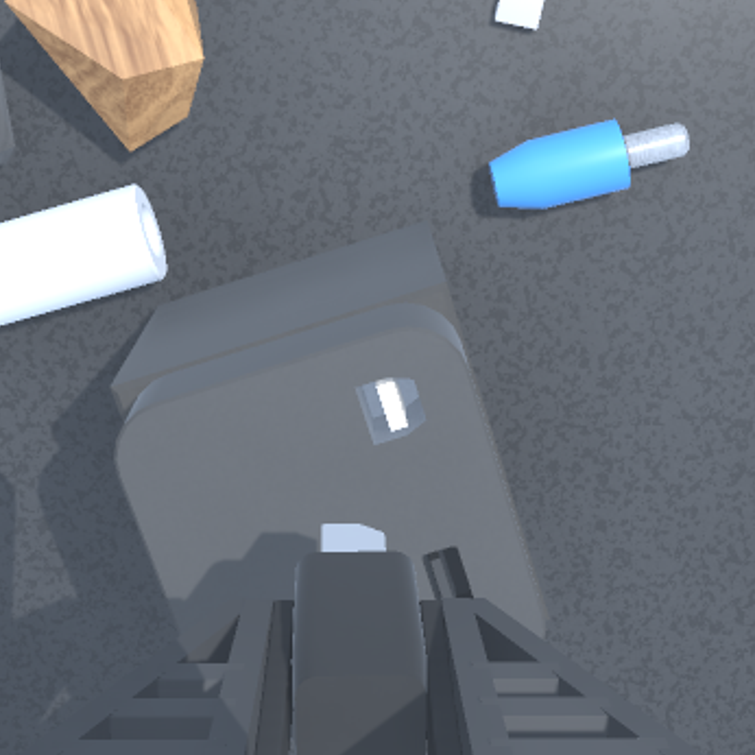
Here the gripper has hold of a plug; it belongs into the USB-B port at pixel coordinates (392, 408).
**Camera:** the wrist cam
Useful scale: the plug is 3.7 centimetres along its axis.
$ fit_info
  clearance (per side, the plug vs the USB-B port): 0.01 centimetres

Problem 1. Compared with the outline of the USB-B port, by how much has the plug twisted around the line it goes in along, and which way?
Clockwise, 17°.
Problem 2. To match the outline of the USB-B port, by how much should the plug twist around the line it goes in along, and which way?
Anticlockwise, 17°.
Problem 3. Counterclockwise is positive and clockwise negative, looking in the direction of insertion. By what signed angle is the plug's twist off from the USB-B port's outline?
-17°
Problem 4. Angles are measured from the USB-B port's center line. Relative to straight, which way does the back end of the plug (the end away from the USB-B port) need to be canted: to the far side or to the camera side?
Camera side
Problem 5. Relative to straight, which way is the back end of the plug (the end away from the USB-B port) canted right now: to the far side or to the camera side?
Far side
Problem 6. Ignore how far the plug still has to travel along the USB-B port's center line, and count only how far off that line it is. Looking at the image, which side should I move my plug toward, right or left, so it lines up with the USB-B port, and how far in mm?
Right, 6 mm
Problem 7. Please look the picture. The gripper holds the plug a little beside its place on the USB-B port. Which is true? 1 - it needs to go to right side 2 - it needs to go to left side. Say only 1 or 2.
1
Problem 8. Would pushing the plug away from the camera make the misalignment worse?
Yes
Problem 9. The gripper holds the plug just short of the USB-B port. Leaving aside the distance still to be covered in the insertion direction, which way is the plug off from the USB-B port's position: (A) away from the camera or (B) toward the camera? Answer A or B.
A
